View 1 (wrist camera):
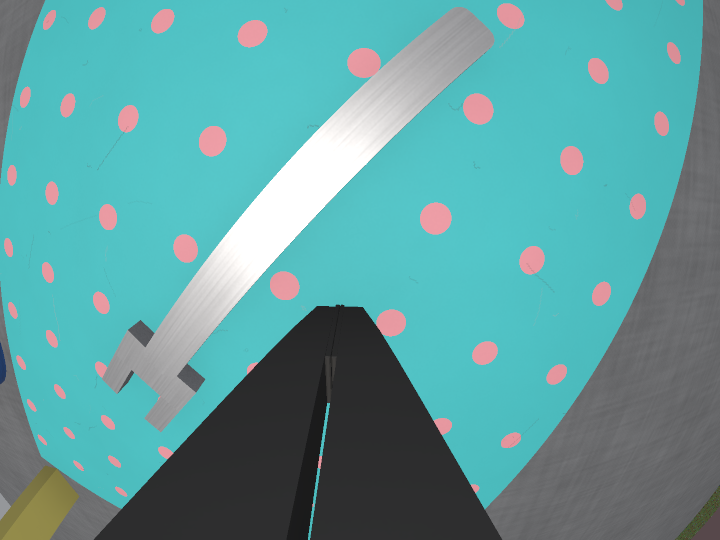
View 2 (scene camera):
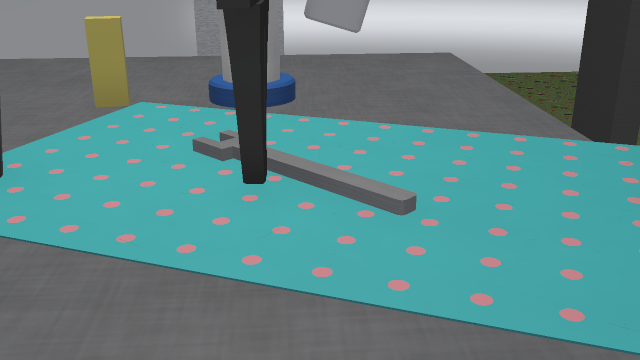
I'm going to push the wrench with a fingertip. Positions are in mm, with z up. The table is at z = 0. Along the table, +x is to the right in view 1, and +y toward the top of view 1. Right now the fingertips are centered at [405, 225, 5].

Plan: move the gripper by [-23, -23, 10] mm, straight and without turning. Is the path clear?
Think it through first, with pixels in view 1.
Path of the gripper's tip: [340, 324] to [270, 397]
Height above the table: 5 mm to 15 mm
Nothing is in the way.
Answer: Yes.

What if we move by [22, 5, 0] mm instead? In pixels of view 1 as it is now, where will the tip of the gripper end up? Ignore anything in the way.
[409, 309]

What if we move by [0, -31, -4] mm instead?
[343, 394]

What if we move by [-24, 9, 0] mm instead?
[266, 298]
